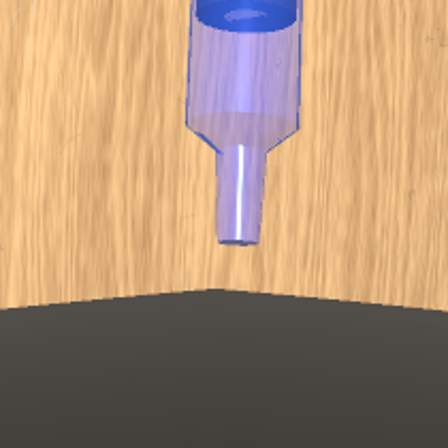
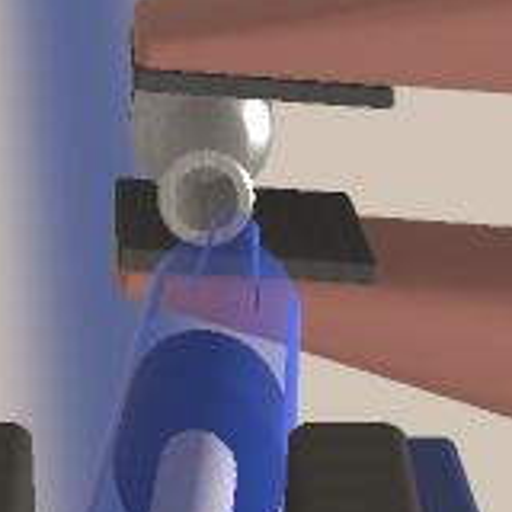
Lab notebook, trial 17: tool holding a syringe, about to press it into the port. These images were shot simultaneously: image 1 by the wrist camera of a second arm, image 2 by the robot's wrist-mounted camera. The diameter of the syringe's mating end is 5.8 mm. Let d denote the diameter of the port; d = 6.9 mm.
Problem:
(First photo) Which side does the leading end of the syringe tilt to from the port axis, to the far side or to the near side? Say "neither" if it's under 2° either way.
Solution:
Near side

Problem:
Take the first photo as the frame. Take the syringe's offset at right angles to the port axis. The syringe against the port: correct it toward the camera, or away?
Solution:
away

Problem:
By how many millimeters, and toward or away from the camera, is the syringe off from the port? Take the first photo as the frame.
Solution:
2 mm toward the camera.

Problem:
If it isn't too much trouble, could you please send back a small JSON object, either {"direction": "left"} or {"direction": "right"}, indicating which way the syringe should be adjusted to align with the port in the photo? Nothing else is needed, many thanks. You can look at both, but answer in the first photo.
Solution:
{"direction": "left"}

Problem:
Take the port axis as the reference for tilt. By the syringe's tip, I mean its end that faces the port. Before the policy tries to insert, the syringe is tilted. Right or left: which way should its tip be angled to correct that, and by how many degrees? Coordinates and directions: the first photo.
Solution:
Right, 2.4 degrees
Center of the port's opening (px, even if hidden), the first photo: [214, 340]
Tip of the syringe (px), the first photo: [238, 242]
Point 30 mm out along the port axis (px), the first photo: [213, 80]
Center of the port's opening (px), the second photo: [205, 199]
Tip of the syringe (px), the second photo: [235, 234]
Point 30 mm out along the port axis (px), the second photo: [216, 394]
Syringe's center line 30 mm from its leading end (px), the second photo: [202, 441]
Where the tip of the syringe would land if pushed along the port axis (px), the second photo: [229, 176]
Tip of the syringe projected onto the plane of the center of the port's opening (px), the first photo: [238, 341]

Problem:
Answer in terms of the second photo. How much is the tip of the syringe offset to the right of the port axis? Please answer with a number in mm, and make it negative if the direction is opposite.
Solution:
3

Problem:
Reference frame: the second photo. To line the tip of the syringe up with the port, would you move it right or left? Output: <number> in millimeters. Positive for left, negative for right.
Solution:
3
